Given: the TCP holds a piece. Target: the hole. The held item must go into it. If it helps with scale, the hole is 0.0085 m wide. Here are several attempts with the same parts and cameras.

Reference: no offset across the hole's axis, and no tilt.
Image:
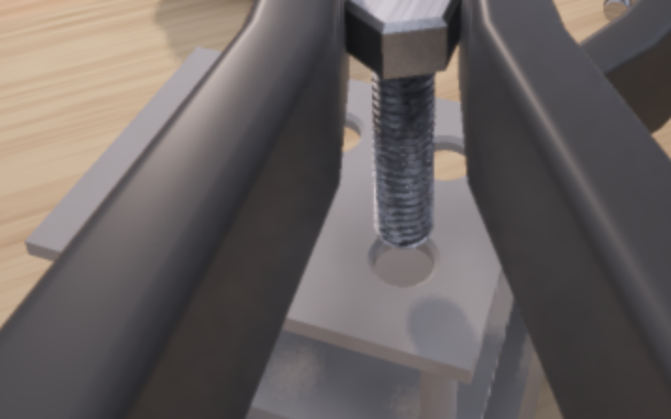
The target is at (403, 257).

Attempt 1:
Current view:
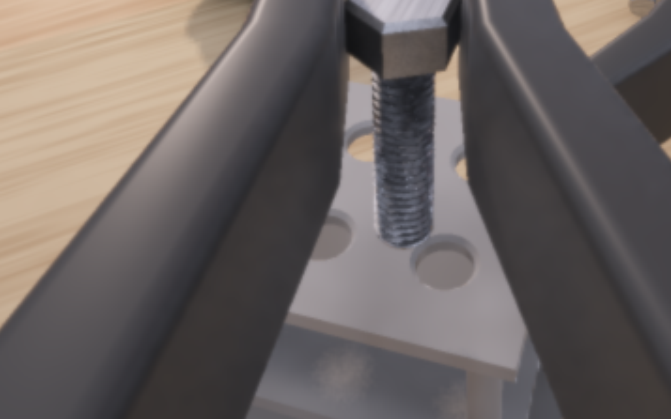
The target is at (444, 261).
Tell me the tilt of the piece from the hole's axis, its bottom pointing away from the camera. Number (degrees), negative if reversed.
0

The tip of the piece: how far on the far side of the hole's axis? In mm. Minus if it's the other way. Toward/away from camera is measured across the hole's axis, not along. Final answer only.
-2
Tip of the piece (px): (403, 227)
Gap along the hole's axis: 9 mm

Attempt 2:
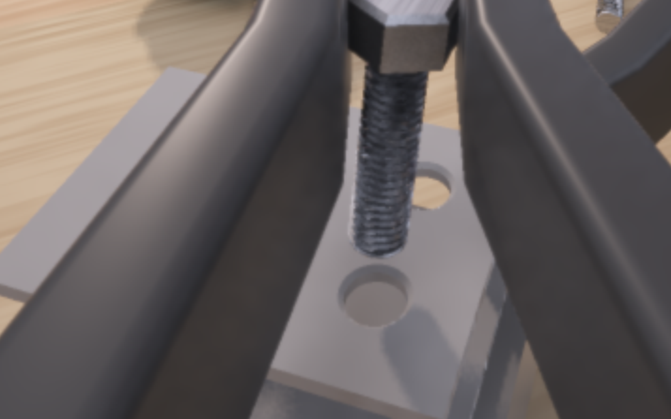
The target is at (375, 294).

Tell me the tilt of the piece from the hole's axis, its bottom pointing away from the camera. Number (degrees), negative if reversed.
-4

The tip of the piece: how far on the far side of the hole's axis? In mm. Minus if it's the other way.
4
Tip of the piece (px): (377, 238)
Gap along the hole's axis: 6 mm

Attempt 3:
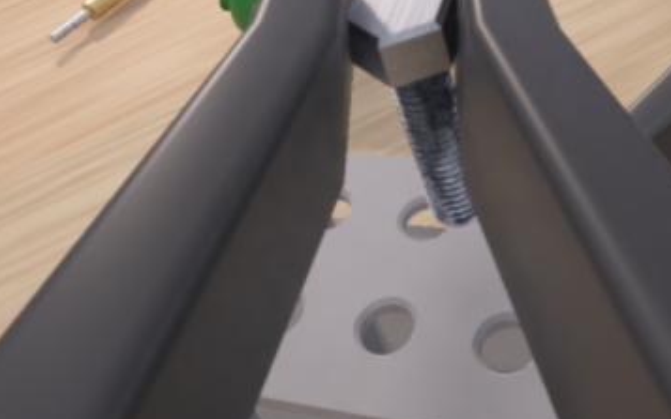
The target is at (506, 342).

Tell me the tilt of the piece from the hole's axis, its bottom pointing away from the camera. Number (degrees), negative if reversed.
6

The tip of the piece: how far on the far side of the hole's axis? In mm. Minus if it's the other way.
7
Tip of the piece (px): (458, 204)
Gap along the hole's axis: 21 mm

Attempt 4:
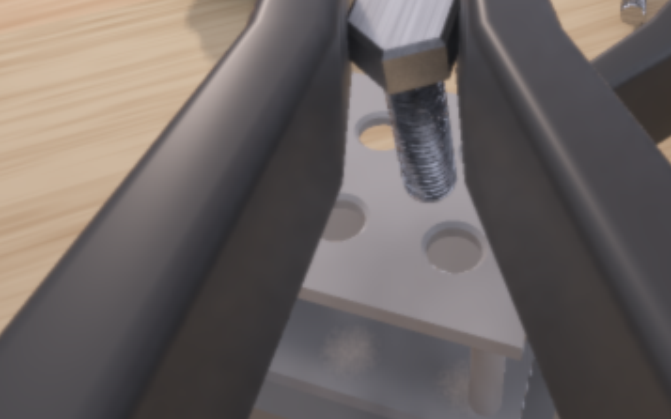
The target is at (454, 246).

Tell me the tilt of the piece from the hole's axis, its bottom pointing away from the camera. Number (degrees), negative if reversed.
15

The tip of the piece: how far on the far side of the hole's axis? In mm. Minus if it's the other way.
0
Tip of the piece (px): (429, 179)
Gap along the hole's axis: 13 mm
